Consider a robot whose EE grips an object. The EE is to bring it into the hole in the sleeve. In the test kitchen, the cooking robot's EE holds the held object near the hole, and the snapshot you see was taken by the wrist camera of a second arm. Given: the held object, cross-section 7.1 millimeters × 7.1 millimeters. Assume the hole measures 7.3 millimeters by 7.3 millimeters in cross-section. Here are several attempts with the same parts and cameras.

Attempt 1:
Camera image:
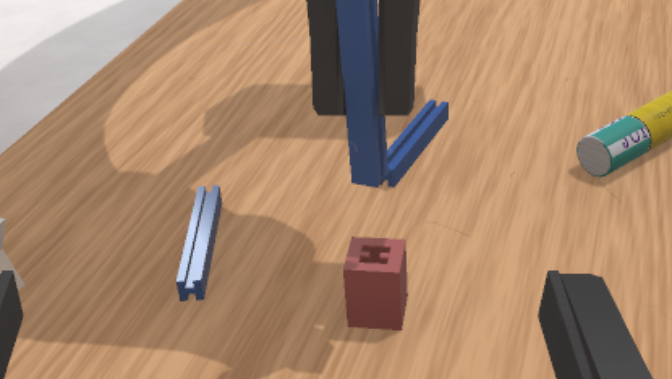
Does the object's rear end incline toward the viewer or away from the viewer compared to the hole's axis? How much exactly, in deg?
0.2 deg away
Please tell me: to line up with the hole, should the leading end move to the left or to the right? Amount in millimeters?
0 mm
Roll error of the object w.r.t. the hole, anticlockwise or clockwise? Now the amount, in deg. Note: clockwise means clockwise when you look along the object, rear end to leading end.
15.0 deg clockwise

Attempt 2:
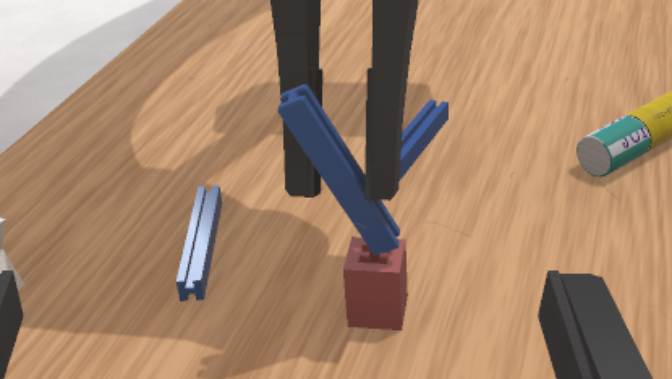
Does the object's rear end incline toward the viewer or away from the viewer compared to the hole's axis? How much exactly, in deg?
4.5 deg toward
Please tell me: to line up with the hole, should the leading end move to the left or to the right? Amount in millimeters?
4 mm left
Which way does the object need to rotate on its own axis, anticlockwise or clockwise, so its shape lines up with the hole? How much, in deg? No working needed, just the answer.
2.3 deg clockwise
